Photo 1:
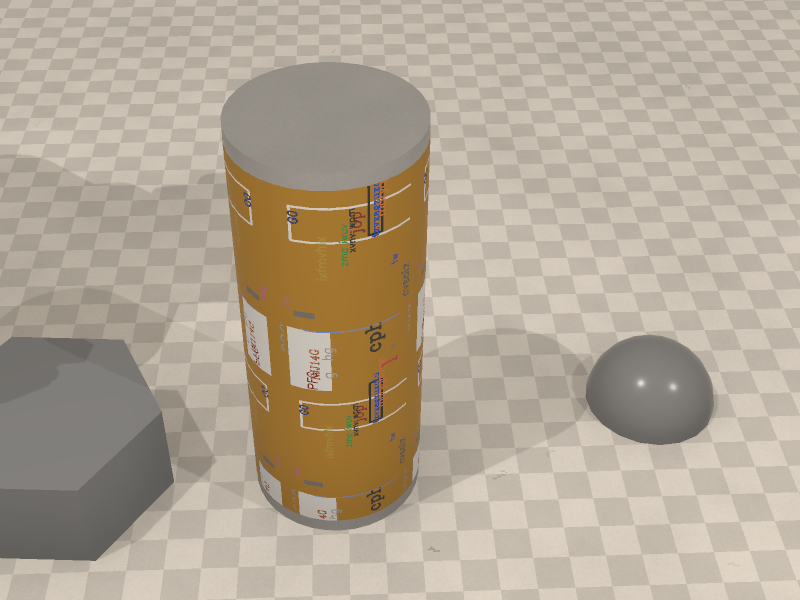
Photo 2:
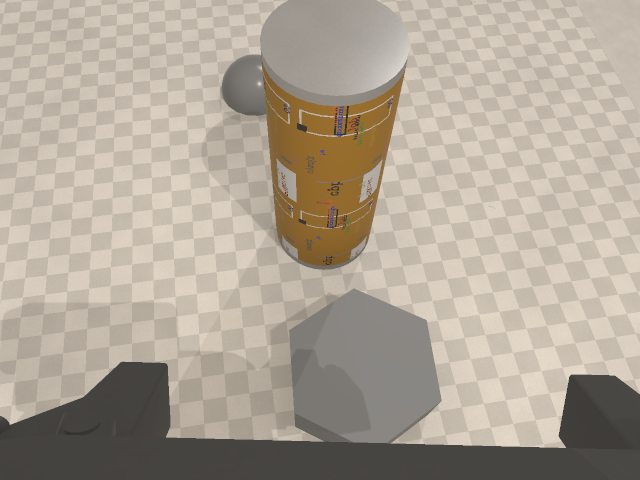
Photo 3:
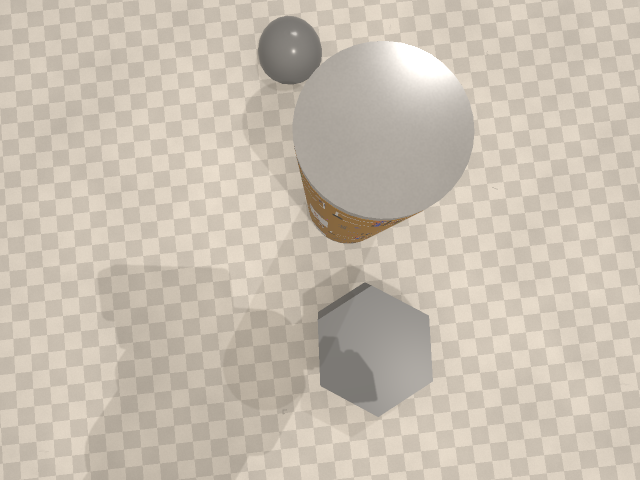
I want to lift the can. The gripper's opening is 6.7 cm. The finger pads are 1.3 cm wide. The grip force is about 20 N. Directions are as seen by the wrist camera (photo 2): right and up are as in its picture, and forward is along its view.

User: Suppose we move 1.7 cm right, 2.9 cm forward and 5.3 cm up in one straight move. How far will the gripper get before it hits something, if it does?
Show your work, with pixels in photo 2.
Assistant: Path of the gripper's tip: (367, 401) to (430, 126)
Height above the table: 17.6 cm to 17.6 cm
Nothing is in the way.
Answer: All the way

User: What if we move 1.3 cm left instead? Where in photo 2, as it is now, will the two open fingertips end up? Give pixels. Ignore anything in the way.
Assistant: (91, 396) and (486, 406)

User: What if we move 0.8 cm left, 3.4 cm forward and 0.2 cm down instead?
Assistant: (175, 362) and (464, 370)

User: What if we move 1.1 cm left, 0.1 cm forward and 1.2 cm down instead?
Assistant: (104, 463) and (494, 473)

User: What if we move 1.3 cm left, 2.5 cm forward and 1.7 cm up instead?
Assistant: (142, 285) and (454, 295)

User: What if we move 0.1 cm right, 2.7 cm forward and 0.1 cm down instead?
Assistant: (209, 367) and (516, 376)
